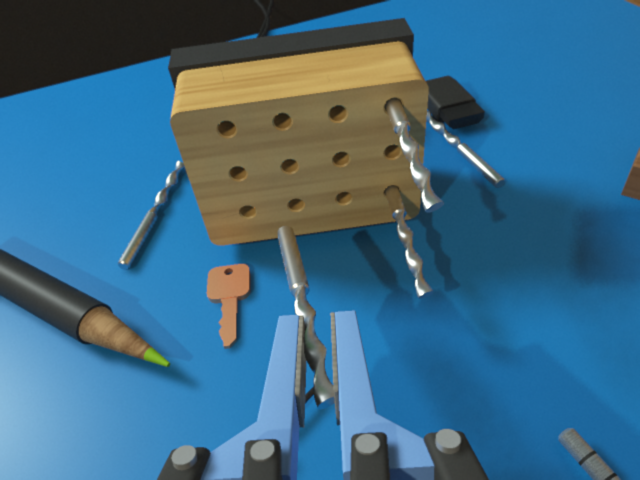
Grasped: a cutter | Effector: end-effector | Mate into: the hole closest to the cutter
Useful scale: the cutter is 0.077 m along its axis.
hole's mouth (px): (289, 166)
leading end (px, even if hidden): (285, 232)
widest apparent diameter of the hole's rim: 16 px
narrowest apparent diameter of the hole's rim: 13 px
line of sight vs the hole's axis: 37°
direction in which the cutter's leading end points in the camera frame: [-0.19, -0.54, 0.82]
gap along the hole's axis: 36 mm
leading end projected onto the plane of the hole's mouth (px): (279, 171)

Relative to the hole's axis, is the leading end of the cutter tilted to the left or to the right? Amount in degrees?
5° left

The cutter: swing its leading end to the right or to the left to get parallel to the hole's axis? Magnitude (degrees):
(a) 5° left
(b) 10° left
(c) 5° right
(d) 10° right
c

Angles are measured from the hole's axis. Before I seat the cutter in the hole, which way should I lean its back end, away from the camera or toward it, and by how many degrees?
Away from the camera, by 12 degrees.

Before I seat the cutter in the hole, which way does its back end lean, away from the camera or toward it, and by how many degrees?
Toward the camera, by 12 degrees.

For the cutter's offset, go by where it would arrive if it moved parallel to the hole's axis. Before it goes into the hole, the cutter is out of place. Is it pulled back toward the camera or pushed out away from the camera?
Pushed out

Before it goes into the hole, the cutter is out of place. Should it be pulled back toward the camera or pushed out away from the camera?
Pulled back
